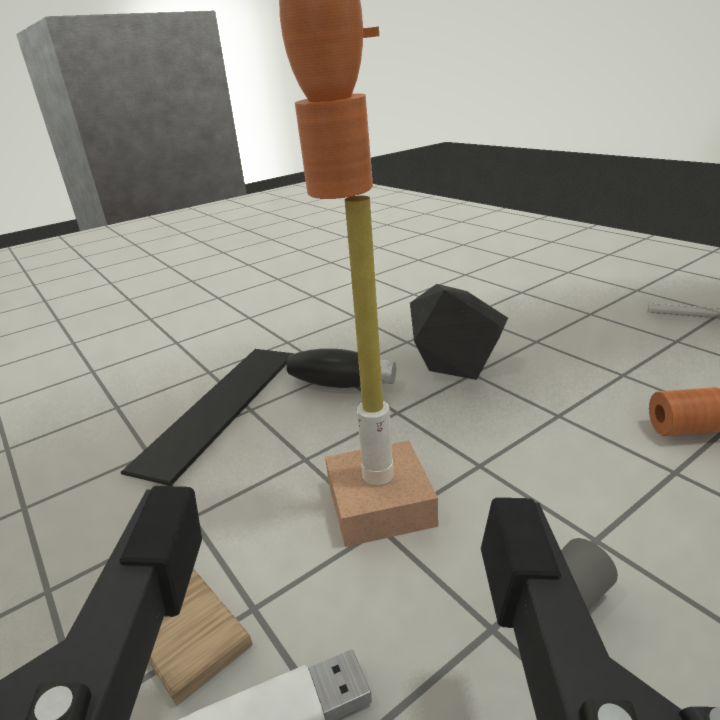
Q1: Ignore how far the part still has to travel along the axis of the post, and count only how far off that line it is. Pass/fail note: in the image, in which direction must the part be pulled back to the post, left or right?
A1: Right
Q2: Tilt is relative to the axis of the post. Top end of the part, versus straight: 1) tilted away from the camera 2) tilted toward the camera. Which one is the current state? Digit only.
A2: 2
